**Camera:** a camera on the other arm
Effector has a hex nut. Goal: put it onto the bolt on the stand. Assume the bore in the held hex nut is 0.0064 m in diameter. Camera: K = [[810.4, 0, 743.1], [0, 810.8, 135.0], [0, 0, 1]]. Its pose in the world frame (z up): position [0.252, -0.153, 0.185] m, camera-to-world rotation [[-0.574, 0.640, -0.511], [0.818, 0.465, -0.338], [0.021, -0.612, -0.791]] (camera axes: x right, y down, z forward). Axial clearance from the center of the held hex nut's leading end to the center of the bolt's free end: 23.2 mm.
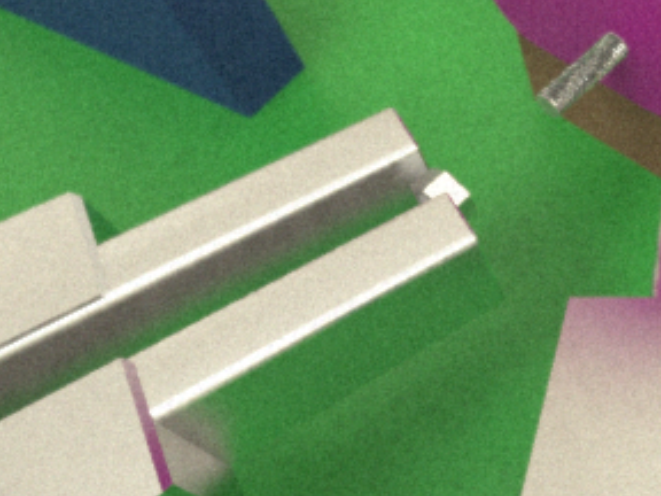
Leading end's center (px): (455, 188)
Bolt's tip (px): (547, 106)
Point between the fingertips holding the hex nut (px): (449, 203)
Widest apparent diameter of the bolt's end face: 31 px
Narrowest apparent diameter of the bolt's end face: 12 px
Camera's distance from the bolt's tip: 15.9 cm
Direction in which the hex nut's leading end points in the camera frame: [0.58, -0.64, 0.51]
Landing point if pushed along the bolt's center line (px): (547, 106)

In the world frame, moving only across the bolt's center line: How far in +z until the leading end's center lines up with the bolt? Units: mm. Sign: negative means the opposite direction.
0.0

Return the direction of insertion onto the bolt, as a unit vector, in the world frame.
[-1.00, 0.00, 0.00]

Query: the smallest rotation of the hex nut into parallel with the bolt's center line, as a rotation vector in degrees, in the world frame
[0, 0, 0]

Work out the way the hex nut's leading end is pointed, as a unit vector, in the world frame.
[-1.00, 0.01, 0.00]

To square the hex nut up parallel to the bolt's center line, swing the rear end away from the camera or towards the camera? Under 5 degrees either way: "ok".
ok
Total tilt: 0.4 degrees
